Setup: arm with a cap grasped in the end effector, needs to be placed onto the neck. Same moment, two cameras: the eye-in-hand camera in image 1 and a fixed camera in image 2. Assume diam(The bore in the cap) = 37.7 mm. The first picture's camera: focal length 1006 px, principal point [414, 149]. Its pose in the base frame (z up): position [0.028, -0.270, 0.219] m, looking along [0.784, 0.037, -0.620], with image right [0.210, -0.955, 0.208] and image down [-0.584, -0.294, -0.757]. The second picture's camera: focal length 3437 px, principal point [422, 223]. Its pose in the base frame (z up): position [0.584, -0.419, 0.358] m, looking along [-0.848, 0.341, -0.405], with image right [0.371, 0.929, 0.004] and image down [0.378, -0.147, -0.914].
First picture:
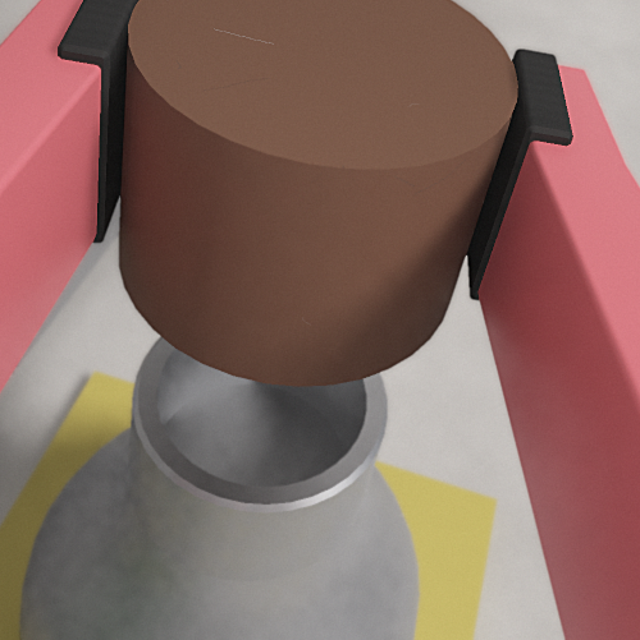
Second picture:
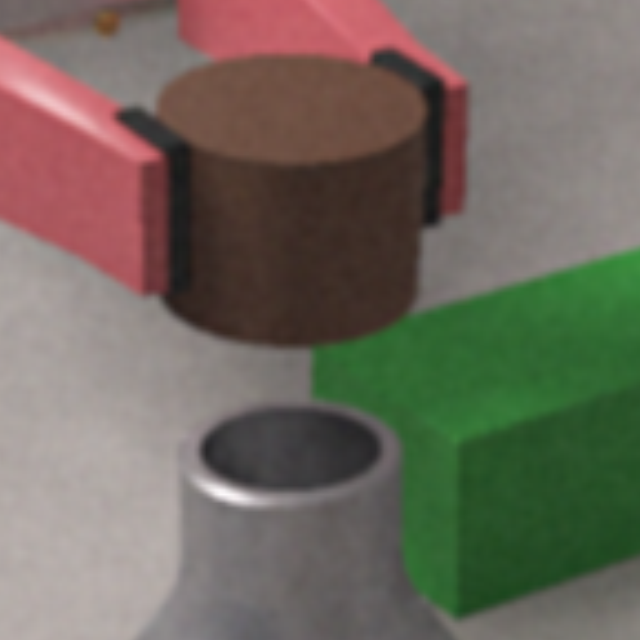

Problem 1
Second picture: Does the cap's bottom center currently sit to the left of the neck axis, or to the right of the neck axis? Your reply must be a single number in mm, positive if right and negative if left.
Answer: 0.0
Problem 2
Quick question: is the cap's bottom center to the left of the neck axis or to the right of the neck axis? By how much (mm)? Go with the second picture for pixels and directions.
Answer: 0.0 mm
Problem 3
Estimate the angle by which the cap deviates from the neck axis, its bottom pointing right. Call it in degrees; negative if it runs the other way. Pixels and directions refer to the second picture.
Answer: -1
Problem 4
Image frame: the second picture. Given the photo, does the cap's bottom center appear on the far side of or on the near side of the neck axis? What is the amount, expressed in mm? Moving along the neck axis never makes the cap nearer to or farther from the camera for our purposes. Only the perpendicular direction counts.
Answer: 0.0 mm
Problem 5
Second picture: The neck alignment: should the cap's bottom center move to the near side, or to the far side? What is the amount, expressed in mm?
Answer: 0.0 mm
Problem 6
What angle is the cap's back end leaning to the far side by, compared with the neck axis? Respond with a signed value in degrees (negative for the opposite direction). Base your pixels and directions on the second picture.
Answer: -2
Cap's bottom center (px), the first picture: [290, 255]
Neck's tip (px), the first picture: [264, 393]
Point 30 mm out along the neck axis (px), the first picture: [292, 247]
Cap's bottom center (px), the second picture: [288, 287]
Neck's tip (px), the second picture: [290, 448]
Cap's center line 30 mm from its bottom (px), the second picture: [290, 113]
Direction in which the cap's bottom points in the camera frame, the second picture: [-0.03, 0.90, 0.43]
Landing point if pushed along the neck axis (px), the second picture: [290, 448]
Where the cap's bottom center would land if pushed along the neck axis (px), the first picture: [264, 392]
